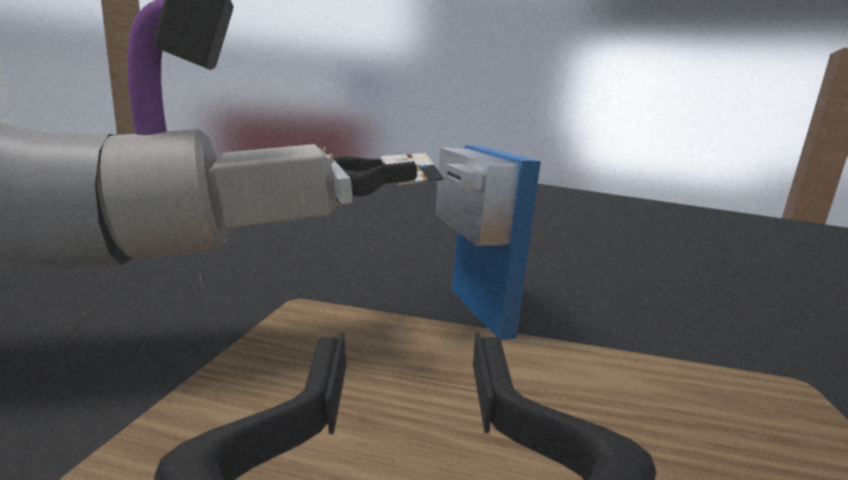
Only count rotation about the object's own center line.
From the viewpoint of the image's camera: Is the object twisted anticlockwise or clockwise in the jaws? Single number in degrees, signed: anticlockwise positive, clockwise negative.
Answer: -32
